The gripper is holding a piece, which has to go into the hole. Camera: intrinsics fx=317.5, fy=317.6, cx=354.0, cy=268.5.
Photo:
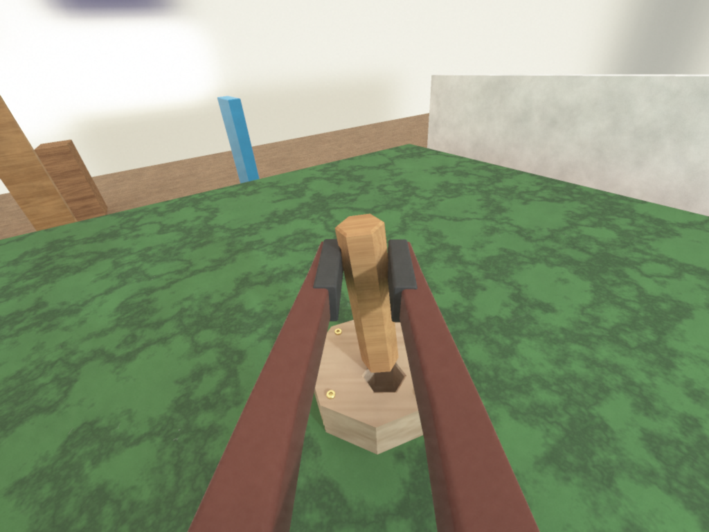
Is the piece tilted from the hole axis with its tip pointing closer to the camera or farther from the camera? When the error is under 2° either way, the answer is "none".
none
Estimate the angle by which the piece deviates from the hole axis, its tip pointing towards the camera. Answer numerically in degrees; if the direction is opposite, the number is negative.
-1
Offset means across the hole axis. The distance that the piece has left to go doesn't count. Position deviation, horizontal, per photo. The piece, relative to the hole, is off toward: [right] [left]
Left
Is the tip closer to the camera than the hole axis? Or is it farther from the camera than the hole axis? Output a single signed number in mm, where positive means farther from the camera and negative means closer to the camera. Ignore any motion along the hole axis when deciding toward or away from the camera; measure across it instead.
9.3
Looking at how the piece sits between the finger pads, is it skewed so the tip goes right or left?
right
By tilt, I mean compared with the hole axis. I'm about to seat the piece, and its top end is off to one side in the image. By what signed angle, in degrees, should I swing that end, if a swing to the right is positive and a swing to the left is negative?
5°
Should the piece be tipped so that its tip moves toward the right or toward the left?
Its tip should move toward the left.
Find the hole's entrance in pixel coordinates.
[384, 375]
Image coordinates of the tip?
[380, 359]
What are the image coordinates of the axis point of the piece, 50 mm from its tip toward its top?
[370, 294]
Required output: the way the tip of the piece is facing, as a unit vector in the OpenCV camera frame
[0.15, 0.82, 0.56]
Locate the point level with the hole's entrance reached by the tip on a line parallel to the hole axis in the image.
[380, 362]
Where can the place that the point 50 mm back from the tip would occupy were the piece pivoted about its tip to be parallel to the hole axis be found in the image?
[378, 293]
